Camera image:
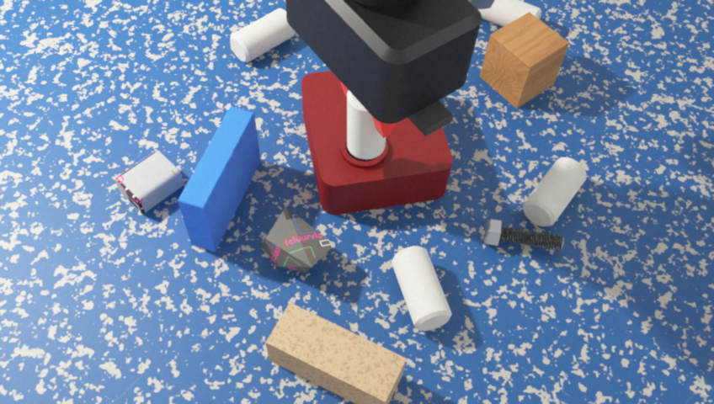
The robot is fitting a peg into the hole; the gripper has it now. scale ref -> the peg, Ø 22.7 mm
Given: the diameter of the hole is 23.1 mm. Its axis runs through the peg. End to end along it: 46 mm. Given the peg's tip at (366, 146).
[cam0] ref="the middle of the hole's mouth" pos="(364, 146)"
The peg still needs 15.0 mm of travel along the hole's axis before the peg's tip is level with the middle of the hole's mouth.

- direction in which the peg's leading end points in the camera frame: [-0.01, 0.56, 0.83]
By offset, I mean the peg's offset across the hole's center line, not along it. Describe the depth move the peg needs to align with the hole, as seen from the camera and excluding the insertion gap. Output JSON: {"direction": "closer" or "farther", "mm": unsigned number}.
{"direction": "farther", "mm": 11.3}
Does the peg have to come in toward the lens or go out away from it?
out
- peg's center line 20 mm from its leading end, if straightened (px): (367, 125)
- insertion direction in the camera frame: [-0.03, 0.55, 0.84]
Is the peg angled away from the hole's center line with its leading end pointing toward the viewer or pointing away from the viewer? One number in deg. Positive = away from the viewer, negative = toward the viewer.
-1
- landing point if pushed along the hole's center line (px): (365, 161)
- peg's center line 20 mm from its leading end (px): (366, 124)
